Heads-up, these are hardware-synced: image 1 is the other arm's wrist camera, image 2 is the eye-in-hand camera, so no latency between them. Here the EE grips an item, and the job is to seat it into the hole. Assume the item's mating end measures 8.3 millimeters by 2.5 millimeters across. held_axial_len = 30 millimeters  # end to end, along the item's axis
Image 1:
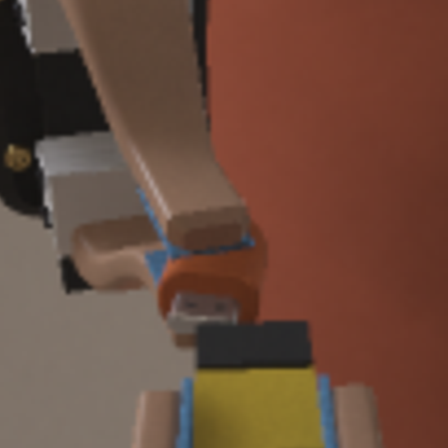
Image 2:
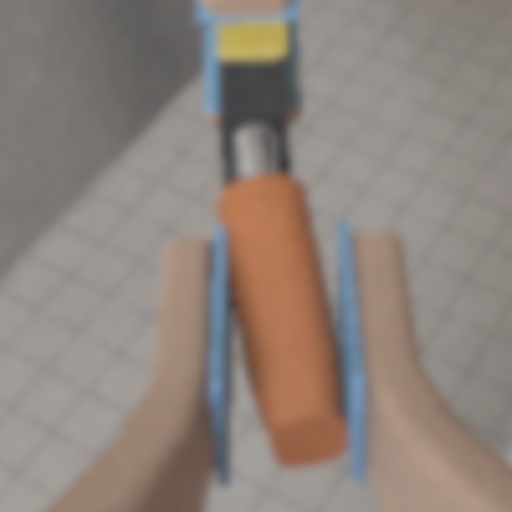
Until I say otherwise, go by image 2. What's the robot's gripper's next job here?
Tilt the item's back end 8 degrees left and 6 degrees closer to the camera, pivoting on its tip. Turn it 6 degrees clockwise, as seen from its back end. Shift the item 6.0 mm farther from the camera. Then guide it straight in.
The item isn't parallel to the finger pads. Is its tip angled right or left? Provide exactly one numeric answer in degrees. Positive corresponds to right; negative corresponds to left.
-8
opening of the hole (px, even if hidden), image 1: [252, 347]
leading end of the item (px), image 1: [201, 327]
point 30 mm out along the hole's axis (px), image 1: [246, 223]
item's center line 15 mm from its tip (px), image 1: [214, 277]
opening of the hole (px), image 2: [256, 158]
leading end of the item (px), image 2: [252, 150]
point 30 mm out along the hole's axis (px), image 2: [260, 421]
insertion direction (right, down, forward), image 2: [-0.04, -0.71, 0.70]
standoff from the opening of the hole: 4.3 mm
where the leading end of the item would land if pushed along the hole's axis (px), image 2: [251, 118]
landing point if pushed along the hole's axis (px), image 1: [200, 347]
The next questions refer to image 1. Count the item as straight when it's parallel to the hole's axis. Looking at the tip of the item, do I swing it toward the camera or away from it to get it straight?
Away
